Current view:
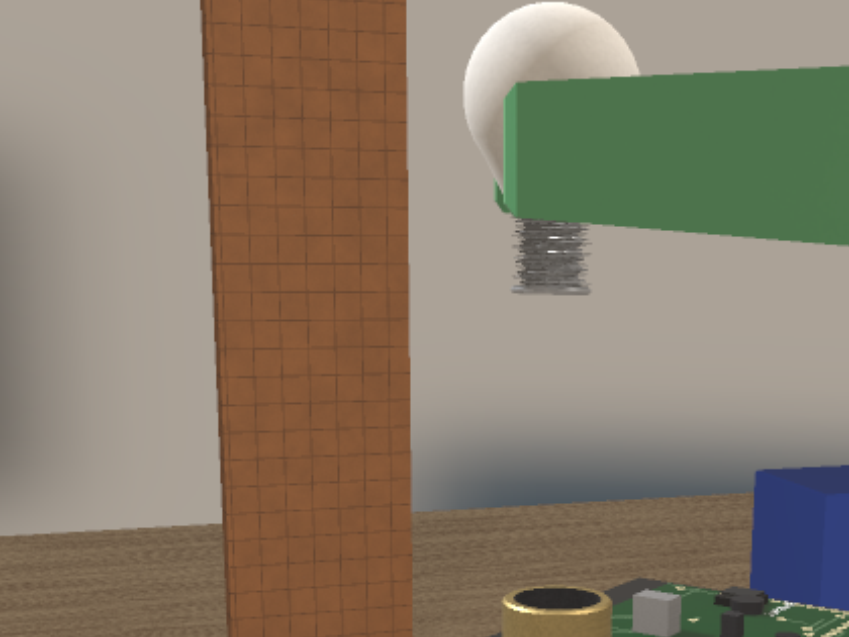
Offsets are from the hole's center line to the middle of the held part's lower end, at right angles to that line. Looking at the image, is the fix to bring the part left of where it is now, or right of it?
The fix is to bring it right.
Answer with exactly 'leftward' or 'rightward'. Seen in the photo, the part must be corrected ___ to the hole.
rightward
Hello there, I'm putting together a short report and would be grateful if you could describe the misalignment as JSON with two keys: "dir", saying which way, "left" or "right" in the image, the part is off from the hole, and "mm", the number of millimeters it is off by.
{"dir": "left", "mm": 1.5}
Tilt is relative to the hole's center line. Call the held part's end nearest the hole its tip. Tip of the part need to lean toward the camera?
No
